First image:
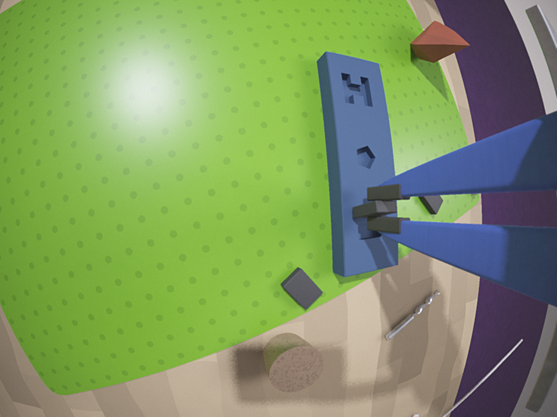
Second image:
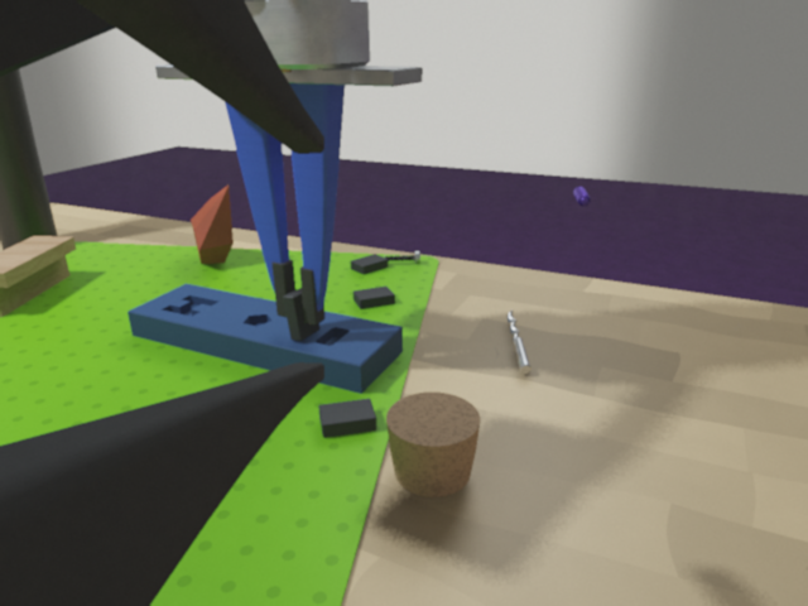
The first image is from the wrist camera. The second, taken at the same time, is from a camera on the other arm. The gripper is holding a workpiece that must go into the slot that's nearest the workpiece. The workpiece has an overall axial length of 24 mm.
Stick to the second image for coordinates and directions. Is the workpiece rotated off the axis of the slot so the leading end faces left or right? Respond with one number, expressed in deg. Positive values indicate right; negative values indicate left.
6

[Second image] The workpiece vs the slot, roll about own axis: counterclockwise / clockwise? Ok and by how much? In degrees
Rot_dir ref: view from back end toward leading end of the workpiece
4° clockwise

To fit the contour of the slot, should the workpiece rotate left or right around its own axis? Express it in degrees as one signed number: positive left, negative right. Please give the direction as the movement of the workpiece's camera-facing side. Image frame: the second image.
-4

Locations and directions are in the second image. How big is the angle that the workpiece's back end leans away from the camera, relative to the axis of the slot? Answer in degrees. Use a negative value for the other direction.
7

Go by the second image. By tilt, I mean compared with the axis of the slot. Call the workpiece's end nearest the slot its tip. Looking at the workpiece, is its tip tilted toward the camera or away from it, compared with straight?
toward
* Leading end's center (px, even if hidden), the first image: (362, 212)
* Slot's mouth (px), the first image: (370, 230)
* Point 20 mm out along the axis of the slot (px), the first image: (390, 233)
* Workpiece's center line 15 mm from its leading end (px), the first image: (377, 208)
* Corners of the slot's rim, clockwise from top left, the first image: (357, 223), (381, 221), (382, 236), (358, 240)
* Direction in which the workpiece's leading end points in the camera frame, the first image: [-0.33, 0.16, 0.93]
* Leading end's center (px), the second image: (306, 335)
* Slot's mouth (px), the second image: (332, 336)
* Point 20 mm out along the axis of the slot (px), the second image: (330, 300)
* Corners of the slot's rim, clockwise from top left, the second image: (313, 342), (333, 326), (351, 330), (331, 346)
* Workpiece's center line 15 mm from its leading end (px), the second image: (300, 307)
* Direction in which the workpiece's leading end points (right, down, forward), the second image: [0.13, 0.95, 0.30]
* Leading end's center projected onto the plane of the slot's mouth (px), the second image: (306, 336)
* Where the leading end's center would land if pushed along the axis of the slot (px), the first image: (361, 212)

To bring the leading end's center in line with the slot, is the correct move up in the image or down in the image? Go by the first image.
Down

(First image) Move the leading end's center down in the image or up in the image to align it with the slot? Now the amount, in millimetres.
11 mm down
